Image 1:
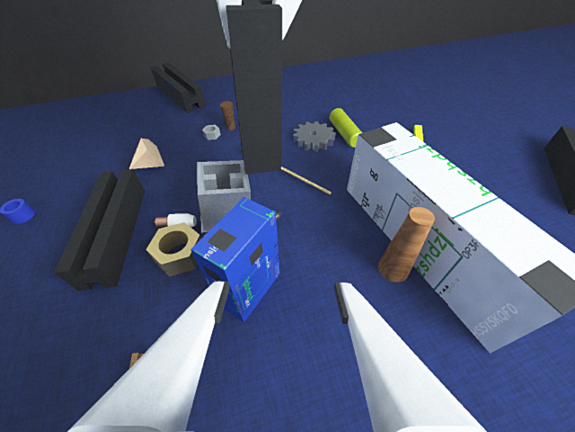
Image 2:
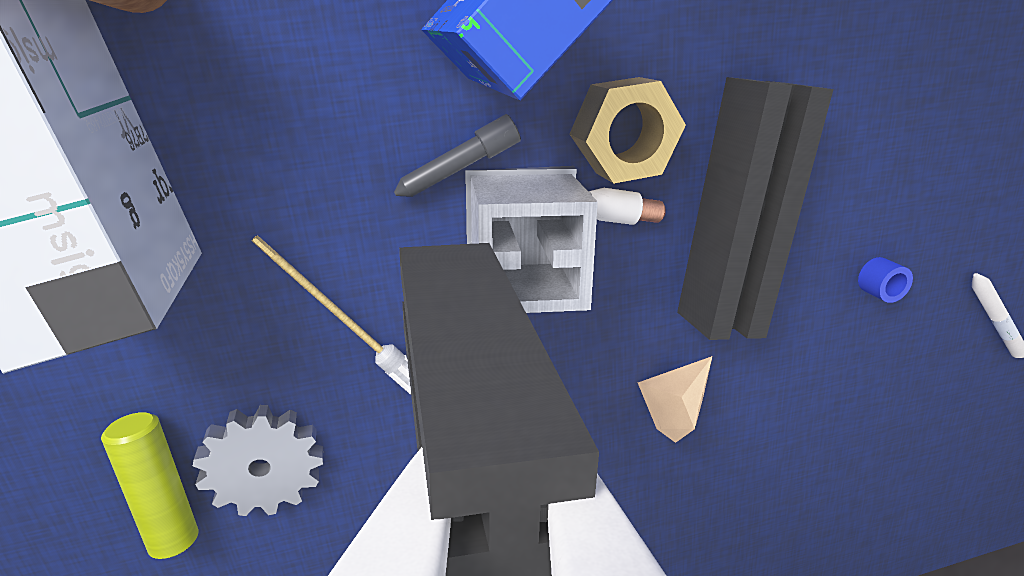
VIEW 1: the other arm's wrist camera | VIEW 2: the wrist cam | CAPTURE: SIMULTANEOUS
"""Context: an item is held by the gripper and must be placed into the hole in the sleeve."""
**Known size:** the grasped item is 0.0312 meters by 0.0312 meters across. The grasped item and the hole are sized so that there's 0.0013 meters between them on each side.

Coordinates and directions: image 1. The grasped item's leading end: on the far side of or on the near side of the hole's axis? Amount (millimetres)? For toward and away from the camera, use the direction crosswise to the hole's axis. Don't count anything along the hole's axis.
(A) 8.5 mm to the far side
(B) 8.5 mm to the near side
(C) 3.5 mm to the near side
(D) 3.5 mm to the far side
A

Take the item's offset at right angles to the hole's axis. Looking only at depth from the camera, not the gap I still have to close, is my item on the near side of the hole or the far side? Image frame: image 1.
It's on the far side.

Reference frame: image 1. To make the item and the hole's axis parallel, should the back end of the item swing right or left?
Right

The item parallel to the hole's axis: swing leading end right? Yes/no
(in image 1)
No

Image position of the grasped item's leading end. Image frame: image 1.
(261, 161)

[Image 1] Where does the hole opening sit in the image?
(222, 176)

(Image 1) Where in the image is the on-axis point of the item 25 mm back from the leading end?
(259, 137)

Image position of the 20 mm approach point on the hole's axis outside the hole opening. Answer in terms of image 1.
(221, 157)

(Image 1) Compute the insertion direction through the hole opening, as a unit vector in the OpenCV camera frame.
[-0.11, 0.67, 0.74]

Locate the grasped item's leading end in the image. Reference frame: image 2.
(445, 286)

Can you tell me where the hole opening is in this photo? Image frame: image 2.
(537, 259)

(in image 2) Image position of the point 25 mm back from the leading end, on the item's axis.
(454, 317)

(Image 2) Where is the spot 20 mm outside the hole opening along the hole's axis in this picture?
(546, 279)

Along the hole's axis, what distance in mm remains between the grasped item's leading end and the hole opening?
10.8 mm

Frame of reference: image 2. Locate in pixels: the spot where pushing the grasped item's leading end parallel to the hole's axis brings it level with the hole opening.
(445, 275)

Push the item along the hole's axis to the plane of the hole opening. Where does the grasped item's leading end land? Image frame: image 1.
(260, 170)

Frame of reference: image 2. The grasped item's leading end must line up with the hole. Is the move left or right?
Right

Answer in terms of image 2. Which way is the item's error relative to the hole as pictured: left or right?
Left
